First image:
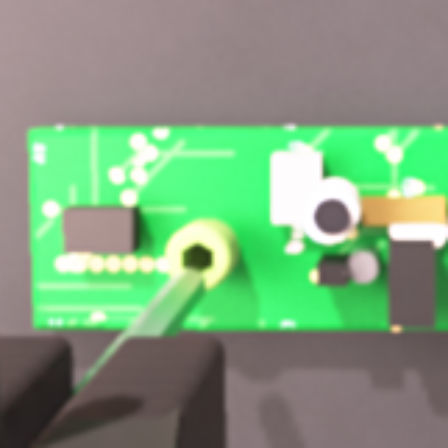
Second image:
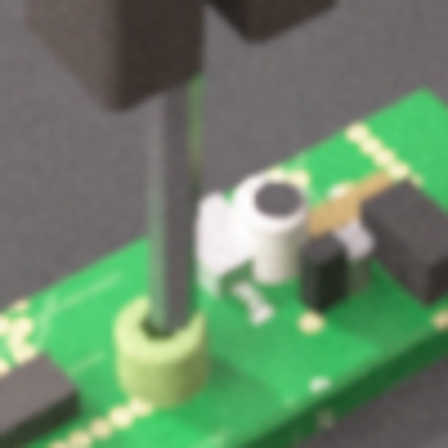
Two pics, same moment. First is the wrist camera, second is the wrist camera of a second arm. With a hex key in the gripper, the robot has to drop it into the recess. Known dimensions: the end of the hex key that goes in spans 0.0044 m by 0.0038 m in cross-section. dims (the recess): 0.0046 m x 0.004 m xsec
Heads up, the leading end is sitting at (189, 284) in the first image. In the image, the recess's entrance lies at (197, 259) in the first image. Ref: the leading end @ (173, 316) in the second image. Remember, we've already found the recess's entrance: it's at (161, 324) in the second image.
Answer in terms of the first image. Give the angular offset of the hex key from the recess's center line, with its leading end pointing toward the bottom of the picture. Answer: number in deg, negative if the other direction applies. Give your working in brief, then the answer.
Leading end at (189, 284)
10 mm back along its center line: (170, 308)
If it were straight, that would be at (169, 304)
The difference has a component of 4.5 px toward the bottom of the picture
At about 9.05 px/mm, that's 4.5 / 9.05 = 0.5 mm
Its tail end leans asin(0.5 / 10) = 3° that way, so its leading end points toward the top of the picture
Answer: -3

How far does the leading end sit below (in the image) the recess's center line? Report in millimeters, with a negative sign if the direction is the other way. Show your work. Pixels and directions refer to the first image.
Leading end at (189, 284), recess at (197, 259)
Gap along the axis ≈ 3.3 mm
Pushed straight in, it lands at (195, 278)
Its miss has a component of 19.1 px toward the bottom of the picture
Scale that way ≈ 8.16 px/mm
Offset = 19.1 / 8.16 = 2.3 mm
Answer: 2.3
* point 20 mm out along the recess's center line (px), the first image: (155, 297)
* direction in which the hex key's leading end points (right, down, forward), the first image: [0.00, -0.13, 0.99]
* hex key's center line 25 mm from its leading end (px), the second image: (175, 113)
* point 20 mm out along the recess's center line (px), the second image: (153, 161)
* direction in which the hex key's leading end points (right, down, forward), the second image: [-0.07, 0.77, 0.63]
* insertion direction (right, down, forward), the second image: [-0.03, 0.79, 0.61]
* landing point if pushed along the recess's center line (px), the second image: (174, 342)
